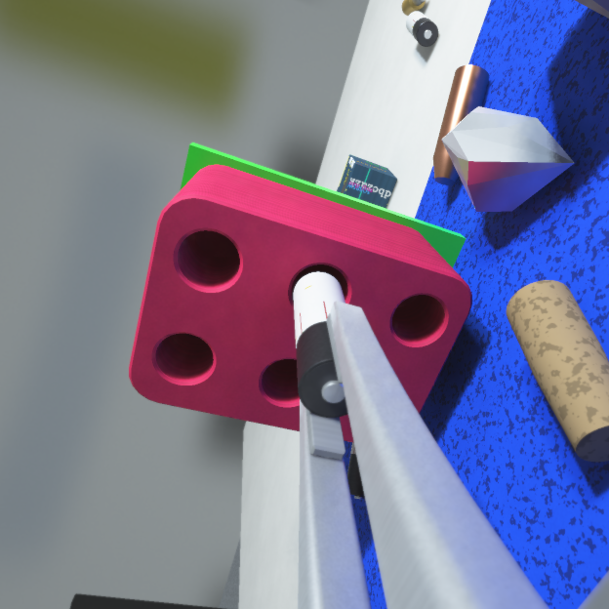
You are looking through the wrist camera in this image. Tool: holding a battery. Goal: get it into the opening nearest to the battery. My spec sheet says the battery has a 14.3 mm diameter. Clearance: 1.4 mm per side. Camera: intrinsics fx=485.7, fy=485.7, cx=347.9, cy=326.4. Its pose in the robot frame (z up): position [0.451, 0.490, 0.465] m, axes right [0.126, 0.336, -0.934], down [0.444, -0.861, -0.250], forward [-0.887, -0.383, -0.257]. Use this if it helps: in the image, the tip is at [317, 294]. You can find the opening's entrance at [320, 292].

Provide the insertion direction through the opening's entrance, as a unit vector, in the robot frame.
[-1.00, 0.00, 0.00]

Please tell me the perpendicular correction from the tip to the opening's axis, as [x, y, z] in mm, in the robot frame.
[0.0, -0.1, -0.9]

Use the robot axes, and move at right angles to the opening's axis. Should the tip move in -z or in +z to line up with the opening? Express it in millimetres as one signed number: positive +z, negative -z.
-1

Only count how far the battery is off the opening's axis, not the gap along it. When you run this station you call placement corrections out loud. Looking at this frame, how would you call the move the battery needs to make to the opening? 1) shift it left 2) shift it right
2

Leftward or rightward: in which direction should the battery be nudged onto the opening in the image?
Rightward

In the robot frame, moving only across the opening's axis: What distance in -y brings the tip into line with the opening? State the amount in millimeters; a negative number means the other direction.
0

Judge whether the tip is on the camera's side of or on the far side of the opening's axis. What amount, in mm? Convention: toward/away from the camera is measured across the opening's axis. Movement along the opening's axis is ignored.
camera's side, 1 mm

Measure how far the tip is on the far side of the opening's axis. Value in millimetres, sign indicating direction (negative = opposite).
-1

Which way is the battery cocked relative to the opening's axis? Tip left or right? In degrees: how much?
right, 0.3°
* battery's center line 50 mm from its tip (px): [333, 390]
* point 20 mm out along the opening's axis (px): [325, 322]
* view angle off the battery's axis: 22.8°
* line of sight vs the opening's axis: 22.8°
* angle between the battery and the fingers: 0.4°
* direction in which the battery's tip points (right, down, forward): [-0.12, -0.44, 0.89]
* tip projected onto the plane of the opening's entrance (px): [317, 291]
